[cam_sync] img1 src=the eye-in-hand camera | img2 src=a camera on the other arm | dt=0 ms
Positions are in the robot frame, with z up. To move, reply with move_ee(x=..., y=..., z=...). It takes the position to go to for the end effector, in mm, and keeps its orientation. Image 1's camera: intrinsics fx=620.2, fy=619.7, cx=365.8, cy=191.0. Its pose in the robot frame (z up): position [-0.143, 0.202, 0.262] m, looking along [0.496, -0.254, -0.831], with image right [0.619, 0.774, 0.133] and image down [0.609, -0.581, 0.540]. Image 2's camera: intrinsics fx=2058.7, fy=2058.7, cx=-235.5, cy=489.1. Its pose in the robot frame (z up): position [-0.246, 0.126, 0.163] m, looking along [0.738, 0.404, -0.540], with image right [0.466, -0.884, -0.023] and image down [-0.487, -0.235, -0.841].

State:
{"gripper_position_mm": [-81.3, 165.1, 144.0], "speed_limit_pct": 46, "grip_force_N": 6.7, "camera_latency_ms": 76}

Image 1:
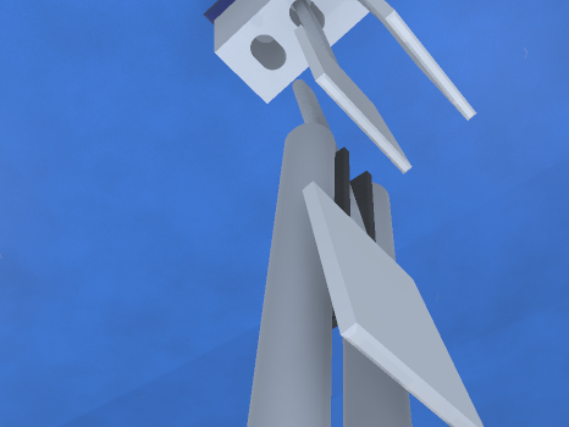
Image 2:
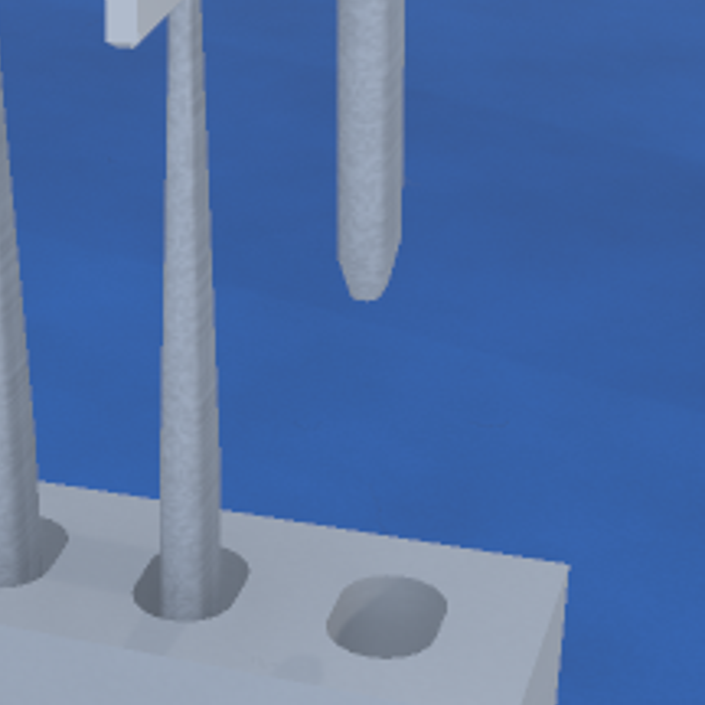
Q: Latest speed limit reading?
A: 46%
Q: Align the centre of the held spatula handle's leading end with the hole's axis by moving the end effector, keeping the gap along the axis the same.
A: move_ee(x=-88.7, y=160.8, z=144.4)
